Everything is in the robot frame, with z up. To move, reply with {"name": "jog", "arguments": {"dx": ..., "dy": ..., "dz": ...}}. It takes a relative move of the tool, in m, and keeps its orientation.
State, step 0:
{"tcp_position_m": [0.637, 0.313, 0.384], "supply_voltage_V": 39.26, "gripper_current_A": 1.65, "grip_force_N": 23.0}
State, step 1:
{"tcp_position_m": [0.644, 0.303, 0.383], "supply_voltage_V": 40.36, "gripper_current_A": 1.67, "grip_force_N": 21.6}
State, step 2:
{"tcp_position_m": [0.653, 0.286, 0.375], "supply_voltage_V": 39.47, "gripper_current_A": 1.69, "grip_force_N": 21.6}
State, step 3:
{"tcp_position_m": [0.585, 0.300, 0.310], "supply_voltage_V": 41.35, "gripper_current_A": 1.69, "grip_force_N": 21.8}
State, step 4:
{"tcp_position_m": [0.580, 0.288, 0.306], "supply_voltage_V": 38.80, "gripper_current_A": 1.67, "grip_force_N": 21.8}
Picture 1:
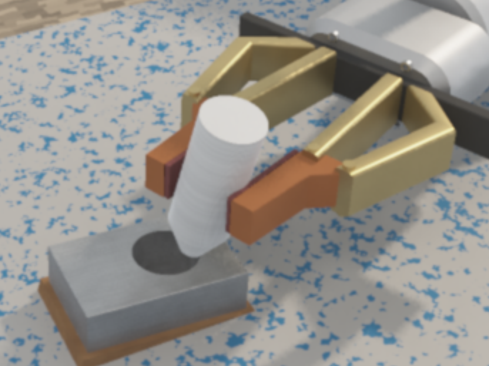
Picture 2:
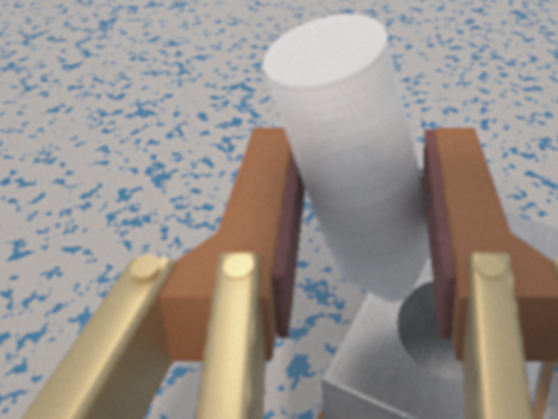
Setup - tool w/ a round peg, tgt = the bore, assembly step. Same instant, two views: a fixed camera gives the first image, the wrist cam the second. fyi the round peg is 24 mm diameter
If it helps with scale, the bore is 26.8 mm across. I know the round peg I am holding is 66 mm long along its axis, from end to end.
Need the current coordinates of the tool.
[0.580, 0.288, 0.306]
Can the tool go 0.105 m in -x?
{"name": "jog", "arguments": {"dx": -0.105, "dy": 0.000, "dz": 0.000}}
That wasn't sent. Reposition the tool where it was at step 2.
{"name": "jog", "arguments": {"dx": 0.073, "dy": -0.002, "dz": 0.069}}
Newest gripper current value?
1.67 A
